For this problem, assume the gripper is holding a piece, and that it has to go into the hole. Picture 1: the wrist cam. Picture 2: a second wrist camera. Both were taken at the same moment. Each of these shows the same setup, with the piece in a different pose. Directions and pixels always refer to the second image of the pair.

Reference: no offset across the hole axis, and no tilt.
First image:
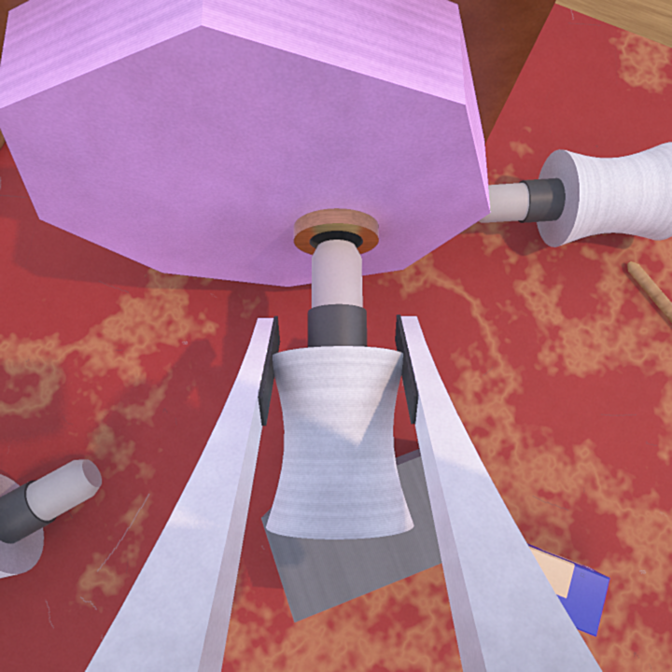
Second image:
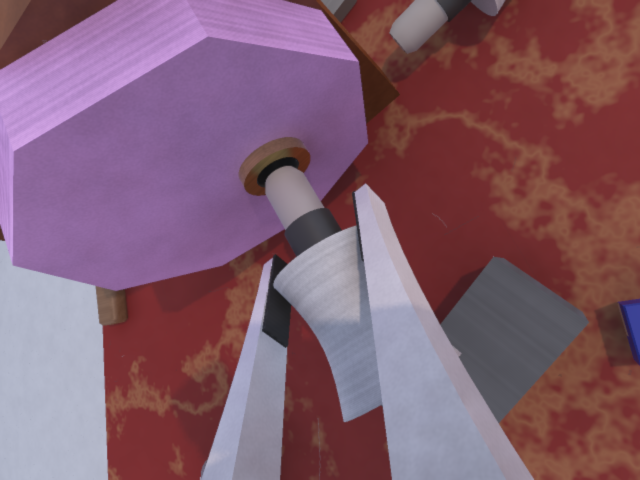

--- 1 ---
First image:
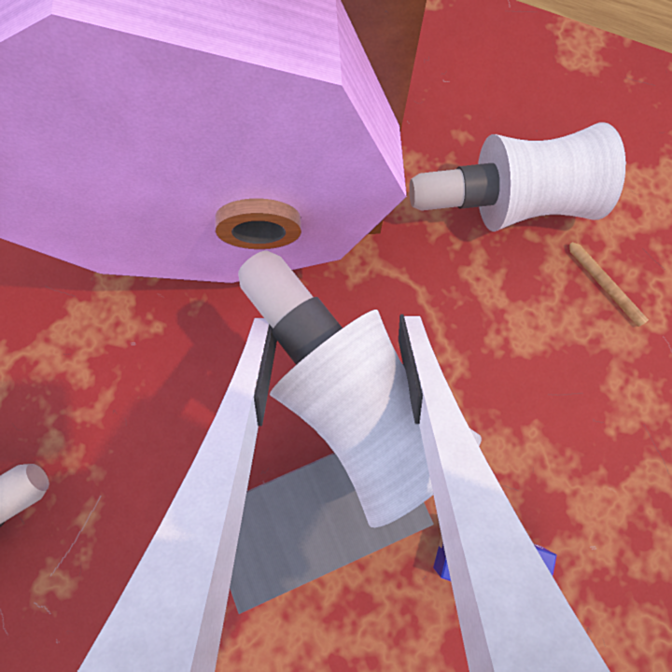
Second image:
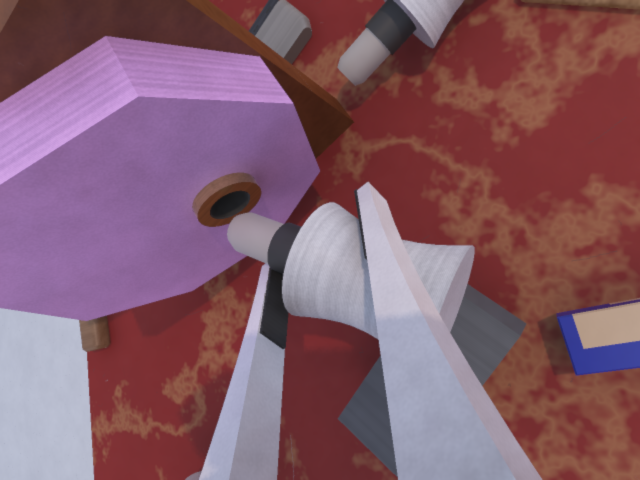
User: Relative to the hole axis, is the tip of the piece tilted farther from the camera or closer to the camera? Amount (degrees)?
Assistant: 17.1° farther
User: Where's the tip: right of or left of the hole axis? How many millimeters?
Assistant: 2.0 mm left
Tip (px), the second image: (238, 229)
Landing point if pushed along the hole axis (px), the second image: (225, 207)
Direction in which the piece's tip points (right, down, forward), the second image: [-0.85, -0.31, 0.43]
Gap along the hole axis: 10.5 mm
